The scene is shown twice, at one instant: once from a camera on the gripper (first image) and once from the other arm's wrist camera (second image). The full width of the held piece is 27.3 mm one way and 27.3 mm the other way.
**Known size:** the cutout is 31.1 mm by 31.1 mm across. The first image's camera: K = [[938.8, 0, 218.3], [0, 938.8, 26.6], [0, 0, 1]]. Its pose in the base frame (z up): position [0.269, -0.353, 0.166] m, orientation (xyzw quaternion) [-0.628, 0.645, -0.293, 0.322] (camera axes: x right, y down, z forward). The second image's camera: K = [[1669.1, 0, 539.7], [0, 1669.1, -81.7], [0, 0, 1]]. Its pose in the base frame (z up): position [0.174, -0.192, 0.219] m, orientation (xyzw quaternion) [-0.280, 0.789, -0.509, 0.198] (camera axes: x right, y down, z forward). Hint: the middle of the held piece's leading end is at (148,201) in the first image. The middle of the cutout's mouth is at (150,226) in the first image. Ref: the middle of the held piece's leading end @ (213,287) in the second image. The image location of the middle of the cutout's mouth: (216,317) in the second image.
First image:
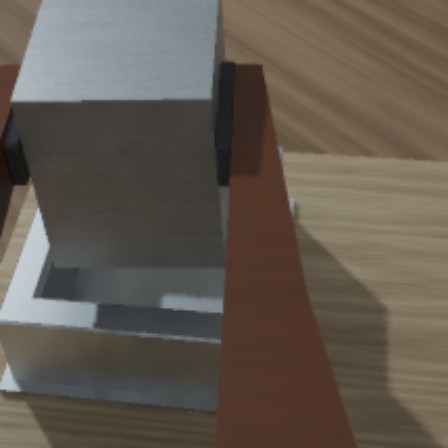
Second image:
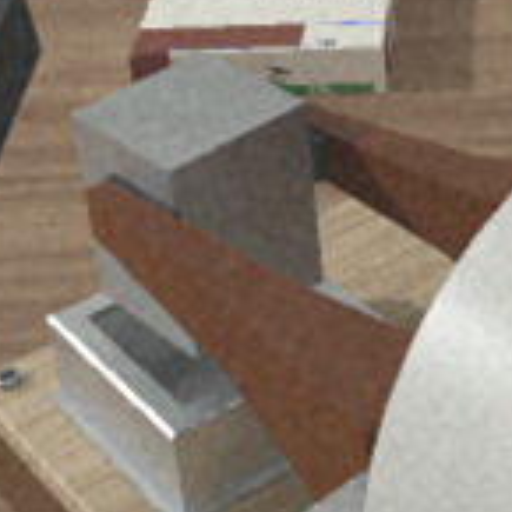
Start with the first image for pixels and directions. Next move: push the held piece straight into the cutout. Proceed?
Not yet. Twist the held piece 5.0° clockwise, as seen from its upper end. Then guide it straight in.
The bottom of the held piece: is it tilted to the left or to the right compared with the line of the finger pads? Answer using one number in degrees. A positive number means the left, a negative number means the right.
-1.0
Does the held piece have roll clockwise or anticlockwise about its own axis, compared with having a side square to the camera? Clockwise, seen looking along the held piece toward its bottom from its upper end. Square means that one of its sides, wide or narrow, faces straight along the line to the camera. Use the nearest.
clockwise
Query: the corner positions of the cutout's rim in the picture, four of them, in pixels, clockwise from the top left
(85,155), (249,166), (228,309), (39,293)
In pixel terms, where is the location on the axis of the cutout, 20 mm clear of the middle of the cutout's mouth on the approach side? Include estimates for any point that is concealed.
(139,145)
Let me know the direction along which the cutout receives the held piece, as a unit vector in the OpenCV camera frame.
[0.05, 0.78, 0.62]
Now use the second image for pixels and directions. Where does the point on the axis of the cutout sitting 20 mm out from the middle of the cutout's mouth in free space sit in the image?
(203,221)
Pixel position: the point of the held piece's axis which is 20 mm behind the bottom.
(199,189)
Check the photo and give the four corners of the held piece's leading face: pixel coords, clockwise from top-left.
(101,292), (227,223), (324,281), (196,359)
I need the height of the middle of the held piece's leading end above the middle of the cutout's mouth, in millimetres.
6
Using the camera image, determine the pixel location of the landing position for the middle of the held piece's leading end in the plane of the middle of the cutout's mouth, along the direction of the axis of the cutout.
(216,317)
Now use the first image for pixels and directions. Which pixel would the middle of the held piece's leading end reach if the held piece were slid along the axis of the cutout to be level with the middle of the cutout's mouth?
(151,225)
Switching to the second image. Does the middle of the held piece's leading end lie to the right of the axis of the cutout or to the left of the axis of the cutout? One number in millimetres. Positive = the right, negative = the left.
0
